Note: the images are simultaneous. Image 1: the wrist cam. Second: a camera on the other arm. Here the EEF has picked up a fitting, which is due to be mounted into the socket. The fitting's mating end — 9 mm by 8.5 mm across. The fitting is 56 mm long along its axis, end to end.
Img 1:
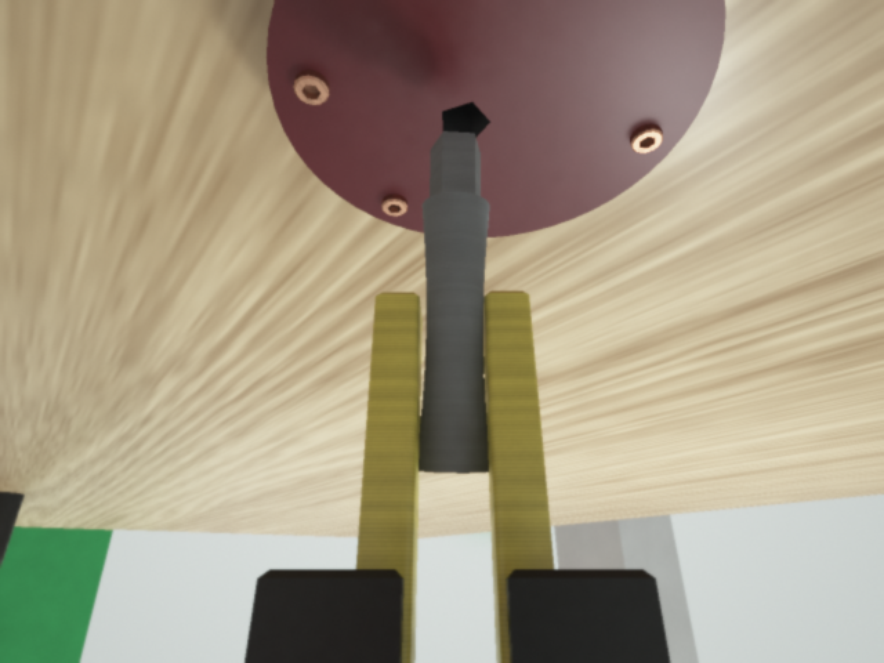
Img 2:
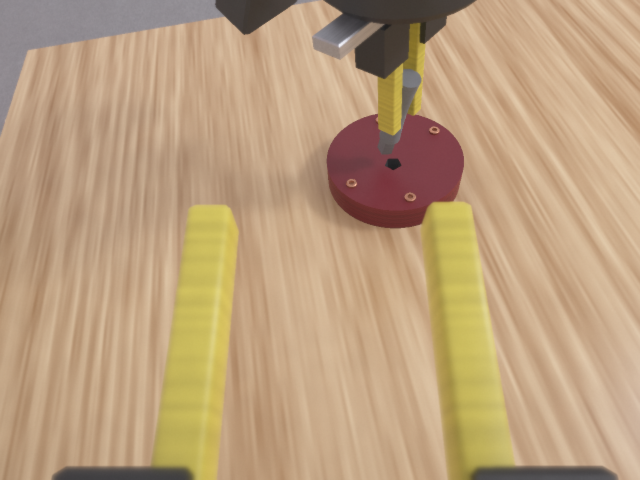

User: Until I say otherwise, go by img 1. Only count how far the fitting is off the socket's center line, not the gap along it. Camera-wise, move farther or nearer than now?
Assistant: Farther
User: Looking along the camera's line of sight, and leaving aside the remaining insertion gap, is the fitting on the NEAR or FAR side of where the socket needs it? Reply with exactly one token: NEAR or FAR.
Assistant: NEAR
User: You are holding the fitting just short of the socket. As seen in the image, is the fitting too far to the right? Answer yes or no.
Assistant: No
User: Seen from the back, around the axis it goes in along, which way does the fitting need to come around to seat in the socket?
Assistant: Counterclockwise
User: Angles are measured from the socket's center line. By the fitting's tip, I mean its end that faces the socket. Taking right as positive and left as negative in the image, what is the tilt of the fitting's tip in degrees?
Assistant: 2°
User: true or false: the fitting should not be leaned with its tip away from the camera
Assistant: false
